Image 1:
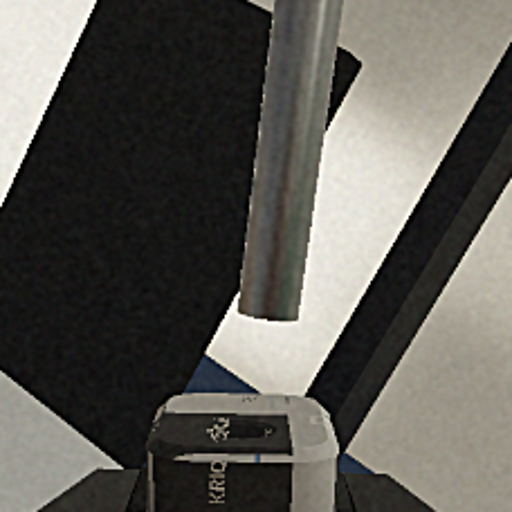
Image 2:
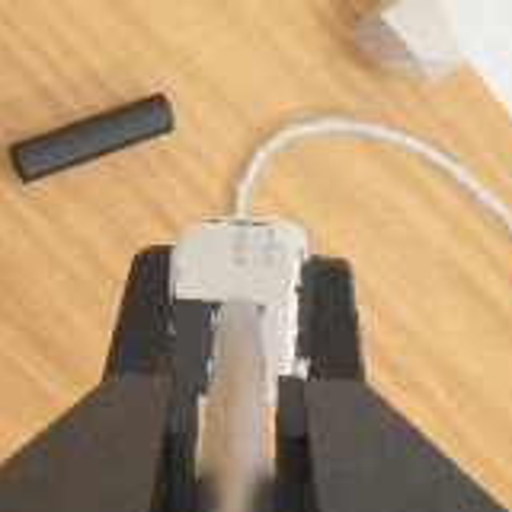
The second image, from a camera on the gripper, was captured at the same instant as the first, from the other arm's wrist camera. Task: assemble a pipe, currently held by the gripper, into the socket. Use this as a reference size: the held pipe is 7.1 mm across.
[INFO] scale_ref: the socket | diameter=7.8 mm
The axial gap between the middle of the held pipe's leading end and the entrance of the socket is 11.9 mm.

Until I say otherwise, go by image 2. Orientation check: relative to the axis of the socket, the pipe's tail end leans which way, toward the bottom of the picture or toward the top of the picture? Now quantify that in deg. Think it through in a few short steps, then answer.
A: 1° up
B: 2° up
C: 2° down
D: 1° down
Leading end at (239, 319)
50 mm back along its center line: (237, 376)
If it were straight, that would be at (196, 362)
The difference has a component of 13.9 px toward the bottom of the picture
At about 7.75 px/mm, that's 13.9 / 7.75 = 1.8 mm
Its tail end leans asin(1.8 / 50) = 2° that way, so its leading end points toward the top of the picture
Answer: C
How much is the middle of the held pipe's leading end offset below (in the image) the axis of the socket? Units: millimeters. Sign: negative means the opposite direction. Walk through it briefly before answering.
Leading end at (239, 319), socket at (226, 346)
Gap along the axis ≈ 11.9 mm
Pushed straight in, it lands at (247, 311)
Its miss has a component of 35.7 px toward the top of the picture
Scale that way ≈ 5.95 px/mm
Offset = 35.7 / 5.95 = 6.0 mm
Answer: -6.0
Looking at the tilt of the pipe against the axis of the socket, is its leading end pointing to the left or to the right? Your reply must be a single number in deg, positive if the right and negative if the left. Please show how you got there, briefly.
Leading end at (239, 319)
50 mm back along its center line: (237, 376)
If it were straight, that would be at (196, 362)
The difference has a component of 40.9 px to the right
At about 7.81 px/mm, that's 40.9 / 7.81 = 5.2 mm
Its tail end leans asin(5.2 / 50) = 6° that way, so its leading end points to the left
Answer: -6
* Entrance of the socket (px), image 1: (239, 428)
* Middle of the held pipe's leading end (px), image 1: (267, 315)
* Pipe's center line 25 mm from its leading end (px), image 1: (298, 79)
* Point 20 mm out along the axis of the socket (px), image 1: (242, 246)
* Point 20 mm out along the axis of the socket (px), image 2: (211, 363)
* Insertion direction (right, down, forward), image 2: [0.10, -0.20, 0.97]
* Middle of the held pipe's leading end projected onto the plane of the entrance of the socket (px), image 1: (265, 416)
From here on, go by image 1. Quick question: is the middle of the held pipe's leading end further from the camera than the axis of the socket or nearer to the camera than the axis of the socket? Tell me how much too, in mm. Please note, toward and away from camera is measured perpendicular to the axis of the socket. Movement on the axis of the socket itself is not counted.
Further, 6.2 mm
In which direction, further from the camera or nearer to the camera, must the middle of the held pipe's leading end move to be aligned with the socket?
Nearer
